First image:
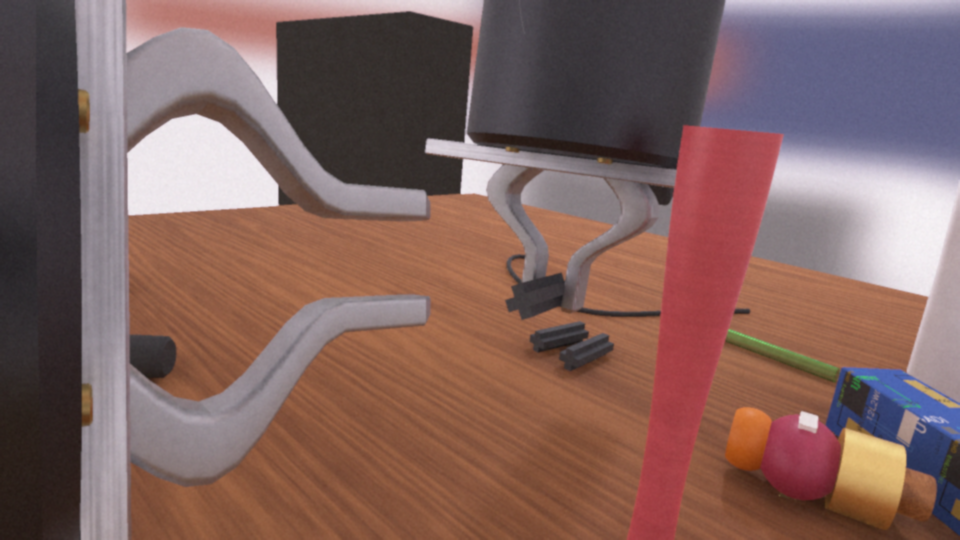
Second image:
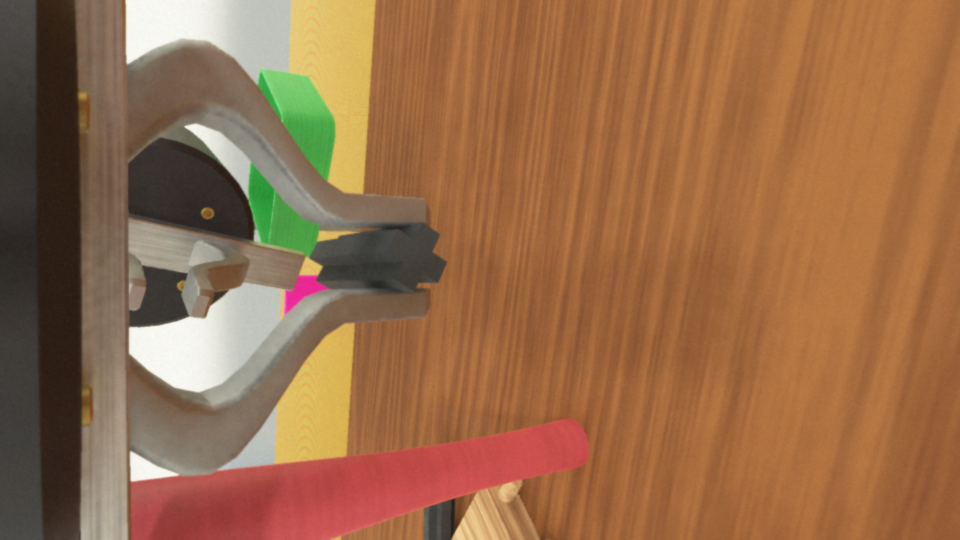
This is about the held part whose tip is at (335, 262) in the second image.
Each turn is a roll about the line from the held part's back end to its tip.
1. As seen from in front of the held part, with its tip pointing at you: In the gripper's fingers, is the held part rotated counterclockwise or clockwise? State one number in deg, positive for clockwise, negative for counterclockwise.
-29.5
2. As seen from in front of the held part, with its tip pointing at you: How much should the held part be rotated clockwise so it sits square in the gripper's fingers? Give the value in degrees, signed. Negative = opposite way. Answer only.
29.5
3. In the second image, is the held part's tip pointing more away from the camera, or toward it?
Away
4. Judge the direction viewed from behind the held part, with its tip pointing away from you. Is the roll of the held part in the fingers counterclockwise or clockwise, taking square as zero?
Clockwise
